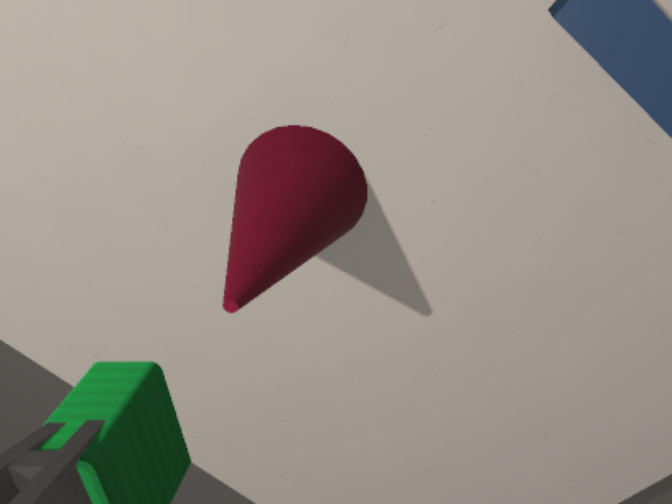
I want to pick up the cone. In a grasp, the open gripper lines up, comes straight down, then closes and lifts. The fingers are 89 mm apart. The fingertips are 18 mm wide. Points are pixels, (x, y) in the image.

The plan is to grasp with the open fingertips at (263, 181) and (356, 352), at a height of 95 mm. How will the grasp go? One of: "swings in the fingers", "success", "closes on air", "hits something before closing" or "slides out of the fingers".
closes on air
